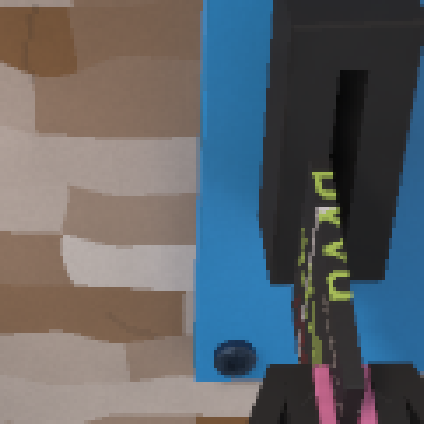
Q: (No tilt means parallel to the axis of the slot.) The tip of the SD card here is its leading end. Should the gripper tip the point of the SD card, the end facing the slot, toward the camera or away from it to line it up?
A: Away from it
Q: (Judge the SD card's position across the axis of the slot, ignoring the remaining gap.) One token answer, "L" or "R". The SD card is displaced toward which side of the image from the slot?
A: L
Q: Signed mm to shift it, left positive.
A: -5 mm
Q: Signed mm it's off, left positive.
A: 5 mm
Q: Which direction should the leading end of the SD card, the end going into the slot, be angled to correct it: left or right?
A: left
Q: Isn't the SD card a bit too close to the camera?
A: No
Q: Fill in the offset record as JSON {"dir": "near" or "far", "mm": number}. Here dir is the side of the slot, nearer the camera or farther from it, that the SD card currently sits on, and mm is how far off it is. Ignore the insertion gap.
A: {"dir": "far", "mm": 5}
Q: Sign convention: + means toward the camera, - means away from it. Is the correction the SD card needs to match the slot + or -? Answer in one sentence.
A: The correction is +.
